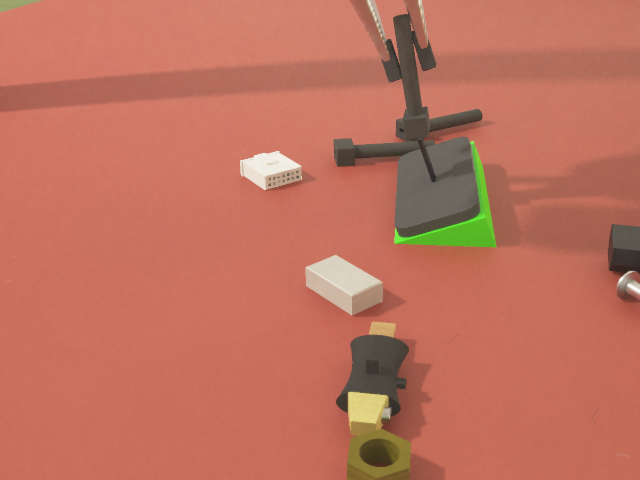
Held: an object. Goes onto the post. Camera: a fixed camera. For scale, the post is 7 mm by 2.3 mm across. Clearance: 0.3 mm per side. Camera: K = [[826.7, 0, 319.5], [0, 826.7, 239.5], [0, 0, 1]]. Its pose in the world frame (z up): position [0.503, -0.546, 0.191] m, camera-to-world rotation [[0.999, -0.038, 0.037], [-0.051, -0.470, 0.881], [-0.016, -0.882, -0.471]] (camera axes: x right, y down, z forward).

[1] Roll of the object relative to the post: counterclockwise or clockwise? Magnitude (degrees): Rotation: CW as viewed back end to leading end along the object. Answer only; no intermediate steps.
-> Clockwise, 4.7°
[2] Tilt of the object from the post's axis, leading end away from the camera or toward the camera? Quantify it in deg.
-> Away, 1.4°
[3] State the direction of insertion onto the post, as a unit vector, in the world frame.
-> [0.34, -0.05, -0.94]
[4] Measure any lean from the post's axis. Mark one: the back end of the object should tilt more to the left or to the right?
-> left
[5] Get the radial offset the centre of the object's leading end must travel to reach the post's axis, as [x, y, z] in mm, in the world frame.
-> [-0.1, 1.3, -0.1]
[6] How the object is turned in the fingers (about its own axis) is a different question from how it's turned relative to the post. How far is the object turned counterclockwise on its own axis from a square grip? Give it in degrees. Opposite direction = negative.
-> -4.7
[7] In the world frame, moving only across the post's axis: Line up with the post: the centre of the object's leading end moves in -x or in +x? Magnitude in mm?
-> -x, 0.1 mm
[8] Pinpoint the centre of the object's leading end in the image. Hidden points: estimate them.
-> (418, 132)
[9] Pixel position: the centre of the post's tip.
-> (419, 137)
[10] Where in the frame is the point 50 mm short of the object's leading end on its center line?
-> (403, 36)
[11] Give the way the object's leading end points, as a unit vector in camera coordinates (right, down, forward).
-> [0.19, 0.87, 0.45]
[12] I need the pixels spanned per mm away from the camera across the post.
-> 0.7
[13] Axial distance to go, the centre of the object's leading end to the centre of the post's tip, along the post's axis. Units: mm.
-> 3.4 mm
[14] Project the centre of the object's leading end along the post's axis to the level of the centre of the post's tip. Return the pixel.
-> (420, 138)
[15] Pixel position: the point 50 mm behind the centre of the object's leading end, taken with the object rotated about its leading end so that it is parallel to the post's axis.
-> (386, 40)
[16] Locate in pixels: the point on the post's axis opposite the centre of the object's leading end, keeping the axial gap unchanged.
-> (417, 132)
